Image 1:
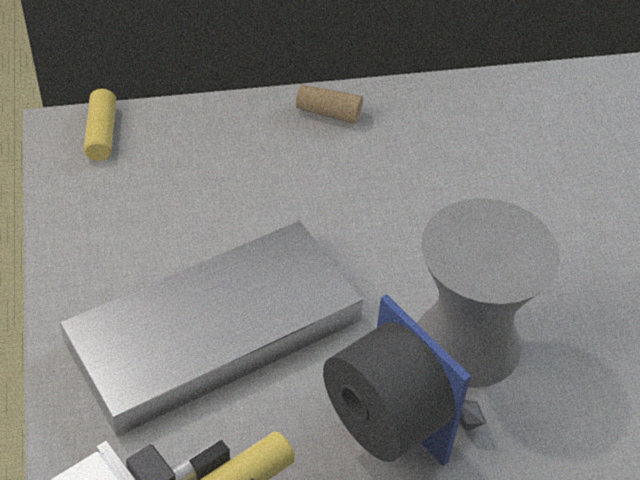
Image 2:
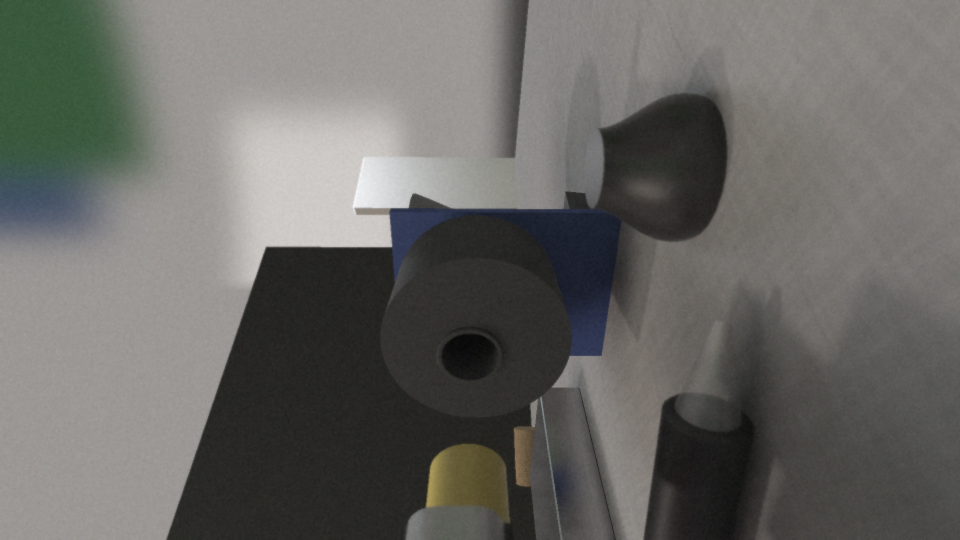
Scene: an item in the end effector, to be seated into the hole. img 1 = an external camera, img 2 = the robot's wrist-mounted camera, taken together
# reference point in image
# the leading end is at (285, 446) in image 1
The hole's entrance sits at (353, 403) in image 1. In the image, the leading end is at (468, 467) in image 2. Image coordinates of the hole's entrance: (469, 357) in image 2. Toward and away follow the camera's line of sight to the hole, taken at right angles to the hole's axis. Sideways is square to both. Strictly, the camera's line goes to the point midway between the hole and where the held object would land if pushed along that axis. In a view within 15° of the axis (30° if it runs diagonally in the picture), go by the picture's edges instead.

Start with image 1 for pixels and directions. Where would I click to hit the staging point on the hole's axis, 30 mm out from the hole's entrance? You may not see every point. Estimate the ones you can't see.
(306, 435)

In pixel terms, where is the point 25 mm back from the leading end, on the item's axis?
(243, 474)

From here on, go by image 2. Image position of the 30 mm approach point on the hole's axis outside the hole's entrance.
(468, 427)

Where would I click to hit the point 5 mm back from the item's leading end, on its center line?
(467, 485)

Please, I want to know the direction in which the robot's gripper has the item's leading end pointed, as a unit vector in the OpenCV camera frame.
[-0.01, -0.44, 0.90]

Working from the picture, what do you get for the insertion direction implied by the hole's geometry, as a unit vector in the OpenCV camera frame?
[-0.01, -0.44, 0.90]

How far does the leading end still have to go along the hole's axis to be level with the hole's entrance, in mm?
42 mm

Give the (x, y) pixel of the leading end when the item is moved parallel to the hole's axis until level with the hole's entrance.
(470, 360)

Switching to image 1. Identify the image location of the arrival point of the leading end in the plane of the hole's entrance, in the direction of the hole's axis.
(351, 402)
